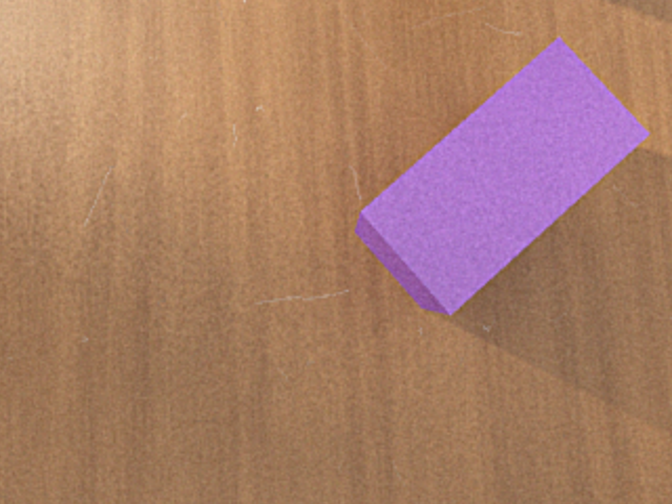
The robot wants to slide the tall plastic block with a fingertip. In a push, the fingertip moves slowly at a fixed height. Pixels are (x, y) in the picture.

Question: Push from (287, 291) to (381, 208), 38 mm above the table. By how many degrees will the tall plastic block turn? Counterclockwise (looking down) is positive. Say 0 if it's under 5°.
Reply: -7
